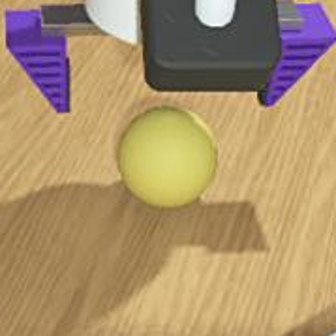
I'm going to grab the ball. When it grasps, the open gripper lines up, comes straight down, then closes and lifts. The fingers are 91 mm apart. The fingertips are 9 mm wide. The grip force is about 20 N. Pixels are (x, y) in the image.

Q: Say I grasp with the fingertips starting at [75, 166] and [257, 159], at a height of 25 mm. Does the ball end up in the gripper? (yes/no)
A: yes
